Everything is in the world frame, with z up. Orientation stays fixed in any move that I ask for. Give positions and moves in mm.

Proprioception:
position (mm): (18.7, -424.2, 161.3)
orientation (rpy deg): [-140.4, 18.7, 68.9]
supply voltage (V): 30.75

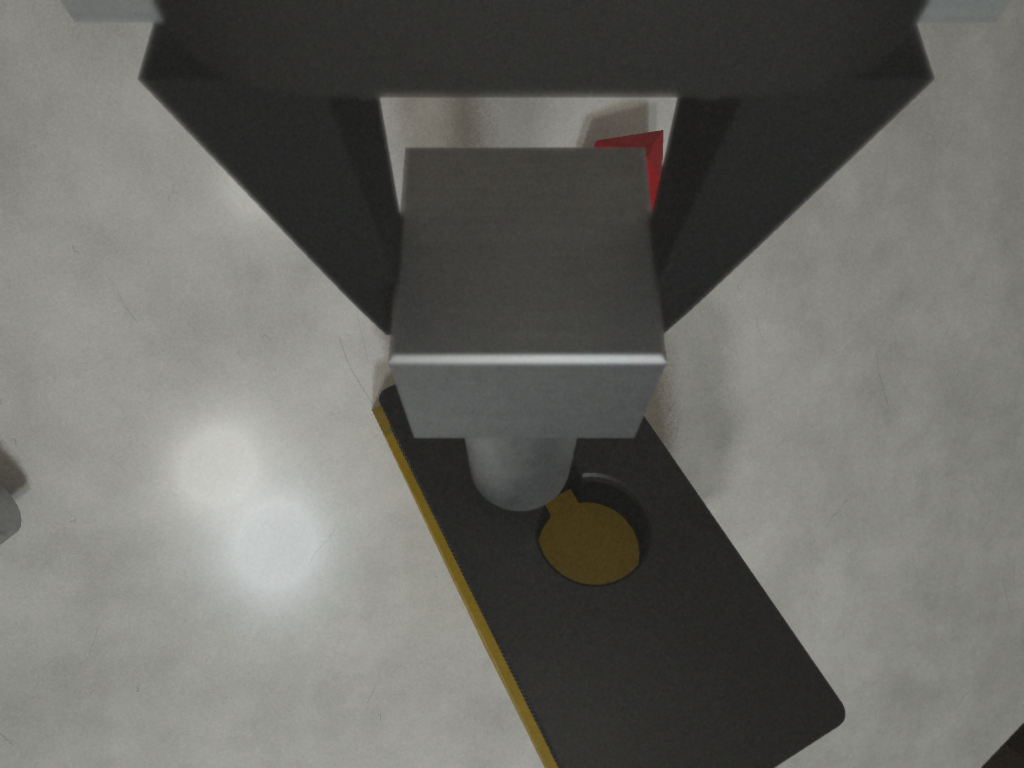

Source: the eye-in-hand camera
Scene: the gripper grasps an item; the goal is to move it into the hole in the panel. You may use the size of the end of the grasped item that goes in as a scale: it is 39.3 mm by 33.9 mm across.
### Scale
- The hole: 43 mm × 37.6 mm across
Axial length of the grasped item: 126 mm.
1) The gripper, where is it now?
(18.7, -424.2, 161.3)

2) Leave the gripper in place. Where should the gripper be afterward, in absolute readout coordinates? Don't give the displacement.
(18.7, -424.2, 161.3)
